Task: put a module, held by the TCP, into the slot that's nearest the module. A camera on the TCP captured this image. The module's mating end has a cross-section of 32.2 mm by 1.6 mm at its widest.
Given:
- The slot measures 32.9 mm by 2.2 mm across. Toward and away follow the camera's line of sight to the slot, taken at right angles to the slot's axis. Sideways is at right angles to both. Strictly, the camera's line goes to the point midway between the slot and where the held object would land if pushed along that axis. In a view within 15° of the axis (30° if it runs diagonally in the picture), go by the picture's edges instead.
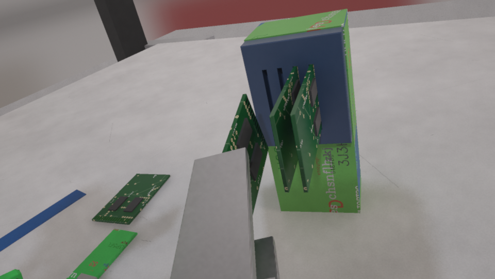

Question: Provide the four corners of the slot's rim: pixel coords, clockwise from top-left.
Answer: (261, 70), (266, 69), (278, 132), (274, 132)
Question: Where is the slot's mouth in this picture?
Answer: (270, 102)
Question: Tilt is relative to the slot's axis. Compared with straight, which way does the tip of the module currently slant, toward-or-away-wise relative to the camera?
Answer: Toward the camera
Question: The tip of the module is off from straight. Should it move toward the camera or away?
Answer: away
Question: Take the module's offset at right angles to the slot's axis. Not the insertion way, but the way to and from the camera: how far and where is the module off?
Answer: 0.9 mm too far from the camera
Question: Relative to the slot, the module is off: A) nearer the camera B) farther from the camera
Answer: B
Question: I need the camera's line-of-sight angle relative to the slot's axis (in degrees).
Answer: 28 deg
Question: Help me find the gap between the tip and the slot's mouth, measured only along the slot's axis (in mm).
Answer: 20.5 mm
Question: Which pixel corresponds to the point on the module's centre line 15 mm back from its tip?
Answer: (249, 147)
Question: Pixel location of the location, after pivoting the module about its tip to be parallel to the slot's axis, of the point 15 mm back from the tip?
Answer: (247, 140)
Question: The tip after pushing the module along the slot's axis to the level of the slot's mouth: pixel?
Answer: (267, 102)
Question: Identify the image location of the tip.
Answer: (256, 122)
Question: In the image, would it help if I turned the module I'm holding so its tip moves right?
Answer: Yes
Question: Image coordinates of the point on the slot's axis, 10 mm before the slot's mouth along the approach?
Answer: (265, 111)
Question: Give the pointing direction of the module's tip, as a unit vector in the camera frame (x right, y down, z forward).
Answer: [0.22, -0.70, 0.68]
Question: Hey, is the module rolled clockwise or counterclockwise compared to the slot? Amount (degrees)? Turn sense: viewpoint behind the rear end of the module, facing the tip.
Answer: Counterclockwise, 3 deg
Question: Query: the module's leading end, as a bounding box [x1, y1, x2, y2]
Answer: [242, 93, 268, 148]
